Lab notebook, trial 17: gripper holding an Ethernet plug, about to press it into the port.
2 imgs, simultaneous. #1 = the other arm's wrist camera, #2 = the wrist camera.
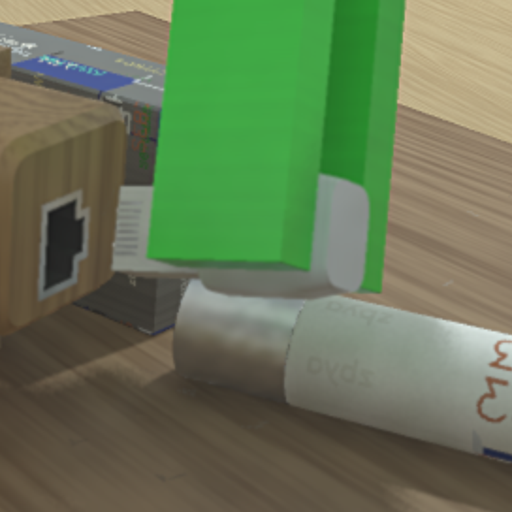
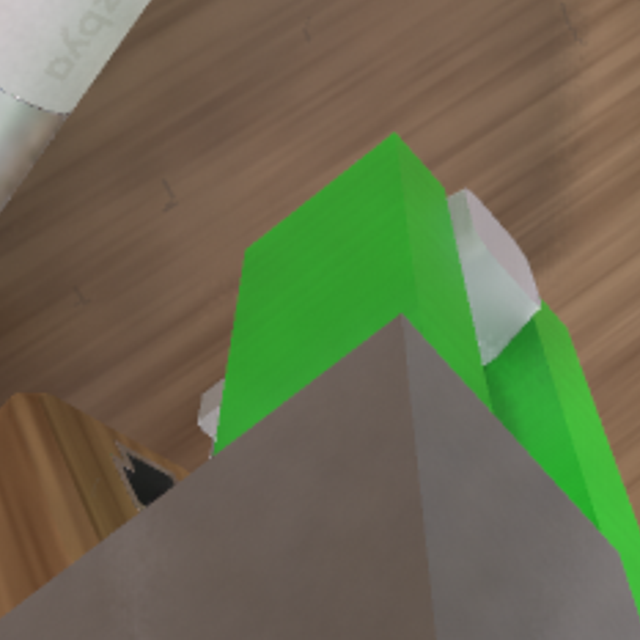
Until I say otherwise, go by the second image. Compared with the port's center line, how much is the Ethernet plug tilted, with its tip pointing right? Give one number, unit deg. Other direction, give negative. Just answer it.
-10
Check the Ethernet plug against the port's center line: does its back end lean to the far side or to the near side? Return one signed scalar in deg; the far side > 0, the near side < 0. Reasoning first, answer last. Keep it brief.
If it were straight, the Ethernet plug would be seen about 76° from end-on
It's seen about 66° from end-on
Its back end leans 76 - 66 = 10° to the near side, so its tip points to the far side
=> -10
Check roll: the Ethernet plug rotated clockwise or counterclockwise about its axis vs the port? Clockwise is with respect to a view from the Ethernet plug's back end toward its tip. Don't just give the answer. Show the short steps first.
Across its tip, its midline runs from x=205, y=417 to x=264, y=478
Matched to the port, that would run from x=206, y=431 to x=262, y=464
So it's rolled about 25° clockwise
=> clockwise
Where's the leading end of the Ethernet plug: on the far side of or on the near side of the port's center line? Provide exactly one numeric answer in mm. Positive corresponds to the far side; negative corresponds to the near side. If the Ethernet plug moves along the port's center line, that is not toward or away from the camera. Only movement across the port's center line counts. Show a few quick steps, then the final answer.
The second image: tip at x=235, y=448, port at x=168, y=504
The first image: tip at x=128, y=232, port at x=60, y=244
Let g be the gap along the axis, d the offset away from the second image's camera, and s the offset to the right in the second image
s ≈ 1.2 mm
In the second image it looks 8.0 mm out along the axis: 0.95 g + 0.3 d = 8.0
In the first image it looks -4.5 mm across the axis (down is positive): 0.94 d - 0.33 s = -4.5
Solving: g = 9.8 mm, d = -4.4 mm
=> -4.4
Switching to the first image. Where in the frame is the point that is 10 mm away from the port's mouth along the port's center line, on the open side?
x=118, y=263
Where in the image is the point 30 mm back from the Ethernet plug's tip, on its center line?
x=323, y=235
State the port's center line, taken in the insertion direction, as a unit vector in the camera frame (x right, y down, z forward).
[-0.78, -0.23, 0.59]
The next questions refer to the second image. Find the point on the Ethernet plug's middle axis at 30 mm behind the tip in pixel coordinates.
x=473, y=267
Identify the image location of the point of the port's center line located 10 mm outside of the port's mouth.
x=235, y=430
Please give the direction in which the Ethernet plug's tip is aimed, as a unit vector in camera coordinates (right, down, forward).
[-0.76, 0.63, 0.15]
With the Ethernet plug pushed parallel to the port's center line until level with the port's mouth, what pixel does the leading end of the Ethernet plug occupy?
x=166, y=523
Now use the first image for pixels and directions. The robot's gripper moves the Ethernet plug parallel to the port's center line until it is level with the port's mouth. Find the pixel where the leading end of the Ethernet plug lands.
x=70, y=214
